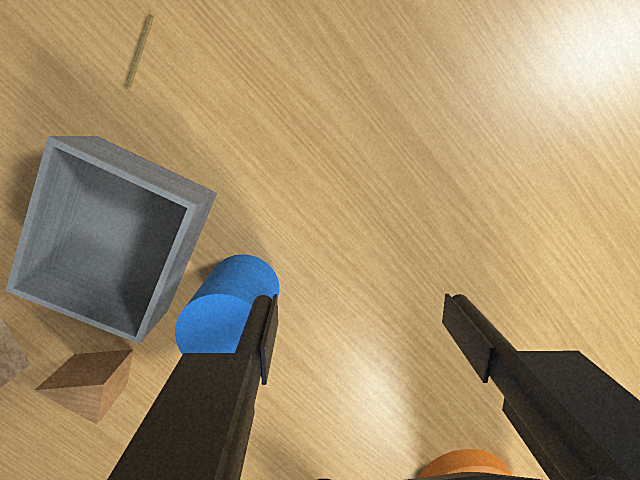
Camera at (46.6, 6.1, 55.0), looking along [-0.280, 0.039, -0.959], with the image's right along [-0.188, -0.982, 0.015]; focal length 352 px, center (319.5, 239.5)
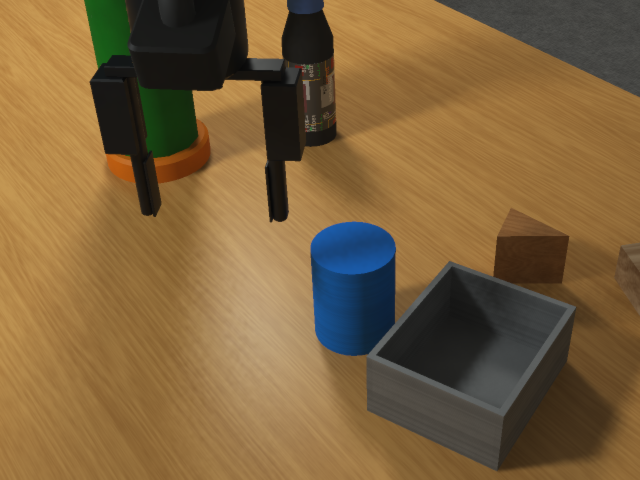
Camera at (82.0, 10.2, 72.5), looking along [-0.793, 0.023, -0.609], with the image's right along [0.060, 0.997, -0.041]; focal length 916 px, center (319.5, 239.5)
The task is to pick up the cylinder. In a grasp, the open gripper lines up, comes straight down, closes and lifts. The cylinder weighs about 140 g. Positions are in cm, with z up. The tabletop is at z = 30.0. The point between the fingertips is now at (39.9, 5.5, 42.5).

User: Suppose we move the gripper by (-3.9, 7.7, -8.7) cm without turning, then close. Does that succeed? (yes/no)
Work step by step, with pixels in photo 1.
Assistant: Open fingertips: (190, 319) and (287, 318)
Their height above the table: 3.8 cm
Way in: clear.
The fingers overlap it by 3.1 cm from their tips.
Width at the pads: 5.3 cm
Once gripped, the pads press on it head-on.
Weight: about 140 g
Center of mass: (234, 308), 0.6 cm horizontally from the middle of where it's gripped
The pads can hold that.
Answer: yes

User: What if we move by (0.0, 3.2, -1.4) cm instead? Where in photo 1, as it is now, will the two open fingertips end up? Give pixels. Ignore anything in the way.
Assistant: (208, 306) and (357, 306)
